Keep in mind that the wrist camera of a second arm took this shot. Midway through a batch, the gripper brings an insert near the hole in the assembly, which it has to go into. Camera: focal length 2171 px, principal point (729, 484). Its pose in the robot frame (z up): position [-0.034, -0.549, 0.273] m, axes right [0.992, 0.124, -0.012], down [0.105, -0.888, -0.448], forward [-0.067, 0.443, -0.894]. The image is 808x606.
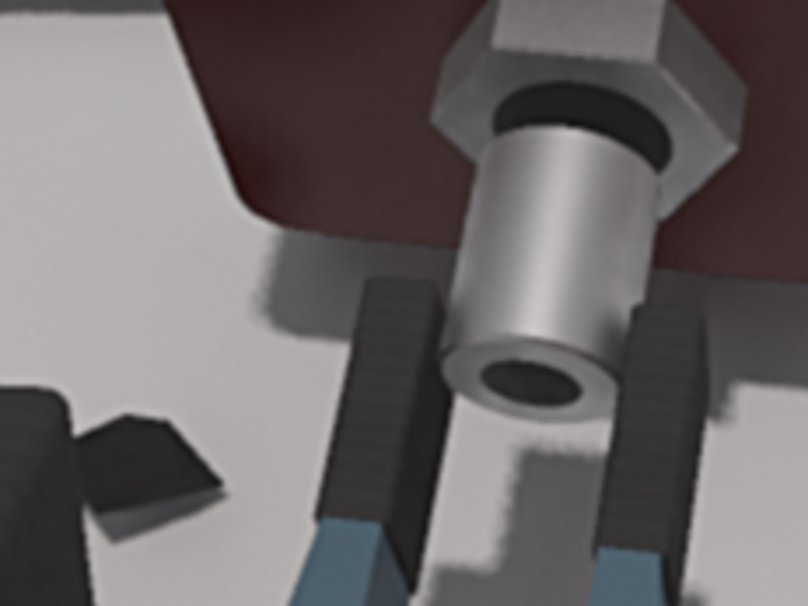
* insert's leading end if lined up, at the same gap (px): (574, 184)
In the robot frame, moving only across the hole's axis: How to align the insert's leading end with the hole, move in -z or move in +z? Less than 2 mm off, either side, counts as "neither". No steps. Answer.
neither
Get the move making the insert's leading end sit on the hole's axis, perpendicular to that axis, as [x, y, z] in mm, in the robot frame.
[0.4, 0.0, -0.9]
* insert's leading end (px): (570, 179)
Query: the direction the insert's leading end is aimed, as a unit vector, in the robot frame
[0.01, 1.00, 0.05]
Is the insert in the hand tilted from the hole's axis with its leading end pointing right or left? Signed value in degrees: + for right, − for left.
0
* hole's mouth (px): (582, 138)
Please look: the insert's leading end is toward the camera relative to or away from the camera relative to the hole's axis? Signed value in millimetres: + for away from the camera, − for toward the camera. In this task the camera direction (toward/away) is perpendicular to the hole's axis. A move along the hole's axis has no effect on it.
-0.9
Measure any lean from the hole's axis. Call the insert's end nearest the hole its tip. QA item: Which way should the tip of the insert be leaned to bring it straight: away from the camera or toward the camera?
The tip should be leaned 3° away from the camera.
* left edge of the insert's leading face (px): (479, 160)
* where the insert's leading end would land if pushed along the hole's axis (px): (578, 132)
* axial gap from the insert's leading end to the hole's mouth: 6.3 mm
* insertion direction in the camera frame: [0.12, -0.89, 0.44]
